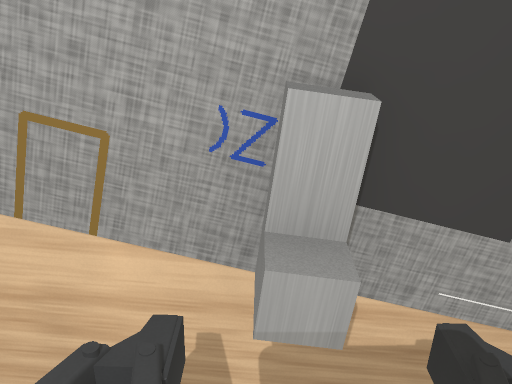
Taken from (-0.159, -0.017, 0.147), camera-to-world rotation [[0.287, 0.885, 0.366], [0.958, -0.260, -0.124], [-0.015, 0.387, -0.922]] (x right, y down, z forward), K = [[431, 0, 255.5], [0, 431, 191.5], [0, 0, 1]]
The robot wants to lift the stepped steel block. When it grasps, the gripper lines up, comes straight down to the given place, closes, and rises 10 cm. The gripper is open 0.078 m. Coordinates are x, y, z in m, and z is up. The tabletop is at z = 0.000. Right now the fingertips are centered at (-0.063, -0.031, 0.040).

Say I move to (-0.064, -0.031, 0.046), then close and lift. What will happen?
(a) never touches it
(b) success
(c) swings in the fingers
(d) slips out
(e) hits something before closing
a

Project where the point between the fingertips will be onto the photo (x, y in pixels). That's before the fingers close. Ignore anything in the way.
(307, 353)

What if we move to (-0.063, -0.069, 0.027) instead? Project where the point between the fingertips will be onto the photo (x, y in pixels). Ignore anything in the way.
(199, 340)
